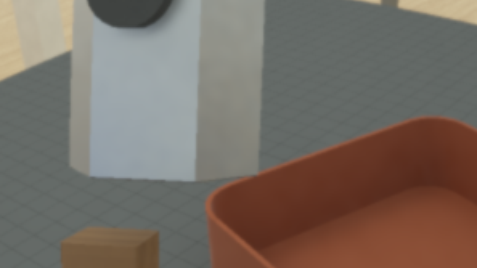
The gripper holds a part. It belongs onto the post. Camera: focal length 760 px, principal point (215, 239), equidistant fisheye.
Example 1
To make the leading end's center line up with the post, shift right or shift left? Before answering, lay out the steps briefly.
Leading end at (161, 171), post at (110, 236)
Gap along the axis ≈ 10.1 mm
Pushed straight on, it lands at (161, 233)
Its miss has a component of 50.8 px right
Scale that way ≈ 6.22 px/mm
Offset = 50.8 / 6.22 = 8.2 mm
Final answer: Left

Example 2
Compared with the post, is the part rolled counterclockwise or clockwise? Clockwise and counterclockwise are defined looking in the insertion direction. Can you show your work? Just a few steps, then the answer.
Across its leading end, its midline runs from (75, 168) to (251, 176)
Matched to the post, that would run from (77, 167) to (250, 176)
So it's rolled about 4° counterclockwise
Final answer: Counterclockwise

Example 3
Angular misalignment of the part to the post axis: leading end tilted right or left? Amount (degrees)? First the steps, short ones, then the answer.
Leading end at (161, 171)
20 mm back along its center line: (164, 45)
If it were straight, that would be at (161, 45)
The difference has a component of 3.9 px right
At about 6.38 px/mm, that's 3.9 / 6.38 = 0.6 mm
Its tail end leans asin(0.6 / 20) = 2° that way, so its leading end points left
Final answer: Left, 2°

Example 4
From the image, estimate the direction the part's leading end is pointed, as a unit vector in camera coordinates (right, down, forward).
[-0.03, 0.98, 0.19]

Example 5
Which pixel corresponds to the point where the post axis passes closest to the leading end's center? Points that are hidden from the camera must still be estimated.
(109, 173)
